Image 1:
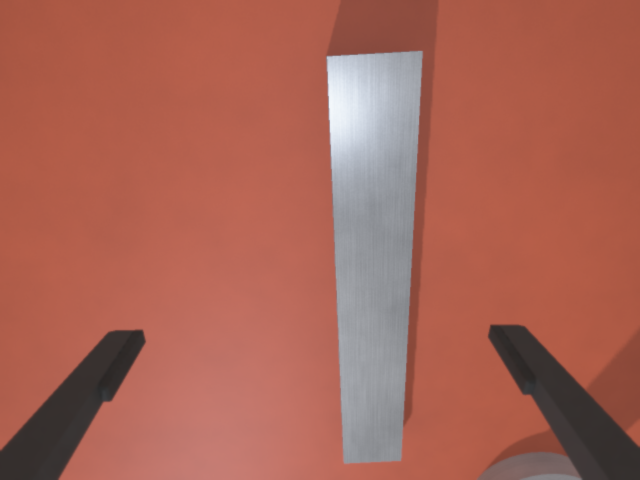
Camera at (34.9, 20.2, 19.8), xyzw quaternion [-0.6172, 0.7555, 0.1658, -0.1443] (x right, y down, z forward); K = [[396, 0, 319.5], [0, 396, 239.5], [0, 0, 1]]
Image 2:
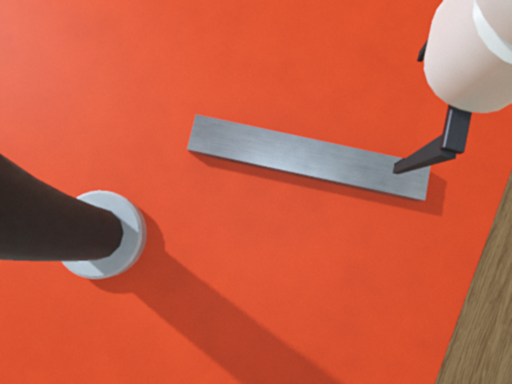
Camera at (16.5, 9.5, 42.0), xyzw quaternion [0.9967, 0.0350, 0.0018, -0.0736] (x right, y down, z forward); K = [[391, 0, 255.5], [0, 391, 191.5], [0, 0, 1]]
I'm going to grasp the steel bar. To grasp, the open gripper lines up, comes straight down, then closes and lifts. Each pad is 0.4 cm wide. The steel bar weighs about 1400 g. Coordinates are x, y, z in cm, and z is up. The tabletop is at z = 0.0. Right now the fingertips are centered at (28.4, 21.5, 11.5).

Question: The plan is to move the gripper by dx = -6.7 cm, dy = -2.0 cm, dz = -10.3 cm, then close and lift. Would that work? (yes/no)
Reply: yes
